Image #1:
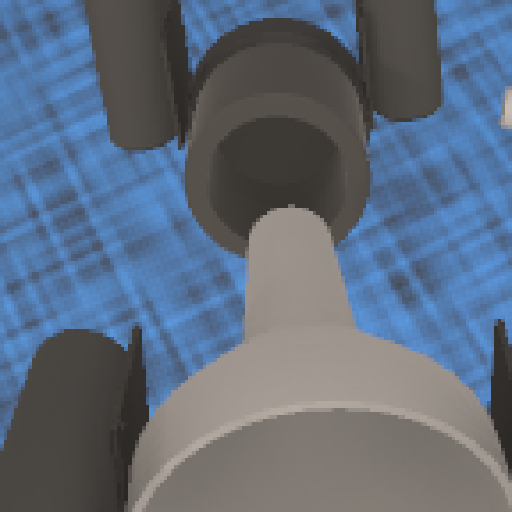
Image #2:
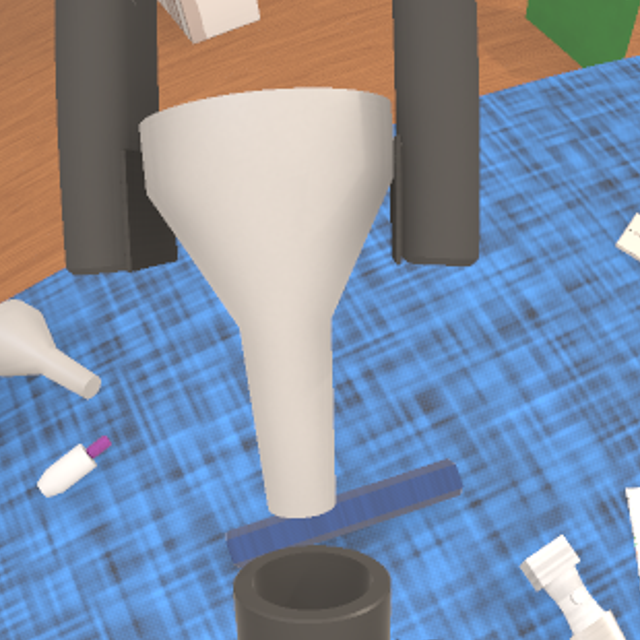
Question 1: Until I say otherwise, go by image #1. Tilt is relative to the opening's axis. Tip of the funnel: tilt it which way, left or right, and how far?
2.8° to the right
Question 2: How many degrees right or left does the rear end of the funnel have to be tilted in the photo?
2.8° left.
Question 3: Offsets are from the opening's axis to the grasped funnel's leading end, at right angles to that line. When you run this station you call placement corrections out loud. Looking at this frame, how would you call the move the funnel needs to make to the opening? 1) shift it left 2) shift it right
1
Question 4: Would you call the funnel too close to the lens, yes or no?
No
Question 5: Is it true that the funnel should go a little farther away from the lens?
No
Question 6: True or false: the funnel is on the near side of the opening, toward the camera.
False
